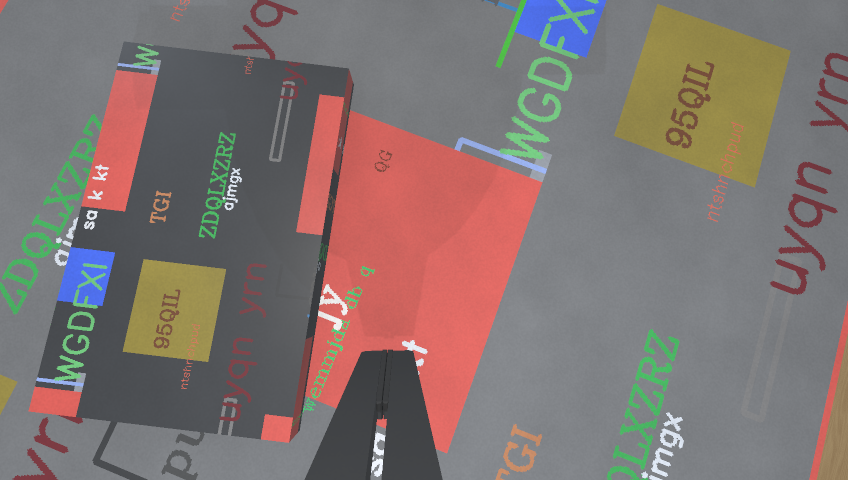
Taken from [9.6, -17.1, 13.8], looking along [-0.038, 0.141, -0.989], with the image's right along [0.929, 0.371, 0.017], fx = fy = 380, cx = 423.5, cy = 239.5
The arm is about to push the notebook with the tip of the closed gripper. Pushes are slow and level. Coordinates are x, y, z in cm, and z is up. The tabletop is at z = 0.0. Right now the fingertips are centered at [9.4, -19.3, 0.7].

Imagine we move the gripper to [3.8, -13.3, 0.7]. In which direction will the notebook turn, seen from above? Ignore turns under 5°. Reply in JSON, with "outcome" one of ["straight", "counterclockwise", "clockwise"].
{"outcome": "counterclockwise"}

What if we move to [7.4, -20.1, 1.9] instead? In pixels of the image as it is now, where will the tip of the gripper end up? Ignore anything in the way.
[310, 364]
